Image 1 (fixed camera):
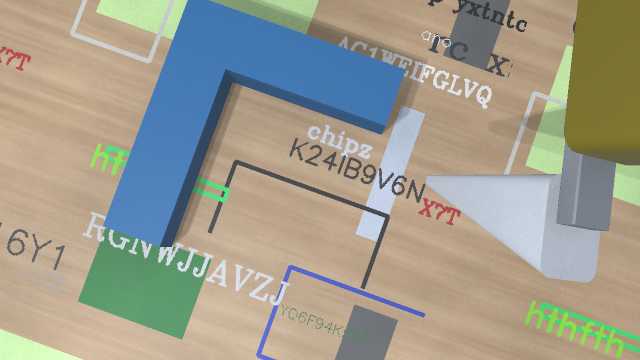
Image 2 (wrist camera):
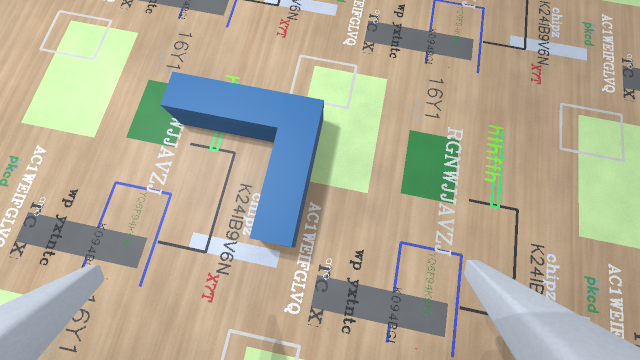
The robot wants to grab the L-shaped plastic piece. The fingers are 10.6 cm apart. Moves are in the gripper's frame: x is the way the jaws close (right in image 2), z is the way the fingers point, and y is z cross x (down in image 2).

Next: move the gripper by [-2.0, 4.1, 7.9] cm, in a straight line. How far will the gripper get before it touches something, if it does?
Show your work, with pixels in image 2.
Path of the gripper's tip: [284, 269] to [268, 240]
Height above the table: 10.4 cm to 1.6 cm
Nothing is in the way.
Answer: All the way

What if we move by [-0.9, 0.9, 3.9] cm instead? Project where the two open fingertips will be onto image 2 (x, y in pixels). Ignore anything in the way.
[149, 230] and [398, 226]

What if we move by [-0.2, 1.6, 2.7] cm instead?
[154, 261] and [419, 257]

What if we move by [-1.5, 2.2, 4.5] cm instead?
[149, 248] and [379, 245]

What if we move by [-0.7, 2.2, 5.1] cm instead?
[172, 239] and [391, 237]
